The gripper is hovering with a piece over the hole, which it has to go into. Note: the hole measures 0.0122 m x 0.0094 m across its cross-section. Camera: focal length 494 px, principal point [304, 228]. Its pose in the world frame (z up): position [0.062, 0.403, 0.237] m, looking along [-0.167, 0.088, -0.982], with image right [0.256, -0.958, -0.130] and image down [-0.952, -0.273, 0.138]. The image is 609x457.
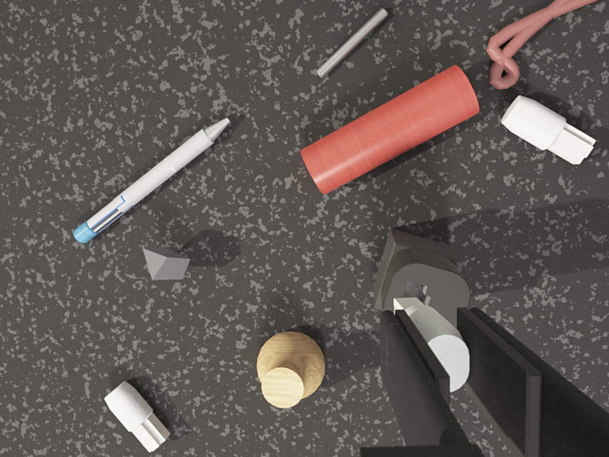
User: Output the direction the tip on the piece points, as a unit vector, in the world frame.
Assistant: [-0.08, 0.15, -0.99]

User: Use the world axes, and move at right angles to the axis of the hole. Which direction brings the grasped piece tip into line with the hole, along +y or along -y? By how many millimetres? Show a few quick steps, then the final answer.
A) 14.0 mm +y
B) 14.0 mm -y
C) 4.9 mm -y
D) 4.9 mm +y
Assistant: Move right ≈ 3.5 mm, along [0.51, -0.86, 0.00]
Move farther from the camera ≈ 3.8 mm, along [-0.86, -0.51, 0.00]
y: 3.5 × -0.86 + 3.8 × -0.51 = -4.9 mm
So: C

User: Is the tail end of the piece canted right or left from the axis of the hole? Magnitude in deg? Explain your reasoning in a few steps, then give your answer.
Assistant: Tip at [405, 316]
30 mm back along its center line: [436, 352]
If it were straight, that would be at [414, 356]
The difference has a component of 22.1 px right
At about 4.32 px/mm, that's 22.1 / 4.32 = 5.1 mm
Its tail end leans asin(5.1 / 30) = 10° that way, so its tip points left
So: right, 10°

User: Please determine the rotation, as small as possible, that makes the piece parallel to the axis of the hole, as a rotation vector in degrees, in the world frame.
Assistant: [-9, -4, 0]

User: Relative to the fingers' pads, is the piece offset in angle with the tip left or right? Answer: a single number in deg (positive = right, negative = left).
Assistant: -3

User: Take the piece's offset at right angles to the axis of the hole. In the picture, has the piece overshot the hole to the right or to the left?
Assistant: It has overshot to the left.

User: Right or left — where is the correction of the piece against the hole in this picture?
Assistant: Right

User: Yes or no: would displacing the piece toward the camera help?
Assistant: No

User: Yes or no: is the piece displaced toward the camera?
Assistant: Yes

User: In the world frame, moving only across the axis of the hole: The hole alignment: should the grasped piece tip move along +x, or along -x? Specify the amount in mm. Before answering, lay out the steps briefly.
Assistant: Move right ≈ 3.5 mm, along [0.51, -0.86, 0.00]
Move farther from the camera ≈ 3.8 mm, along [-0.86, -0.51, 0.00]
x: 3.5 × 0.51 + 3.8 × -0.86 = -1.5 mm
So: -x, 1.5 mm

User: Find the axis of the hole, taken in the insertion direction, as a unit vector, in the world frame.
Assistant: [0.00, 0.00, -1.00]

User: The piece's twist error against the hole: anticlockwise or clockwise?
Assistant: The twist error is anticlockwise.

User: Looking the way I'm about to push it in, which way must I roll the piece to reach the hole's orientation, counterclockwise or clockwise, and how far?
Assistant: Clockwise, 17°.

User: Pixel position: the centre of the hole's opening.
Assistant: [412, 299]

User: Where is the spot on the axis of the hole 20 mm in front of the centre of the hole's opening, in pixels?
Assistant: [417, 317]

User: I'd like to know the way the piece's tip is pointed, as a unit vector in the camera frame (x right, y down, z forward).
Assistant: [-0.04, -0.10, 0.99]

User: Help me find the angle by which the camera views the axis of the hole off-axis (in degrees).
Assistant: 17°

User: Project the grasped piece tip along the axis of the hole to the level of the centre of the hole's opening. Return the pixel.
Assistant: [399, 291]
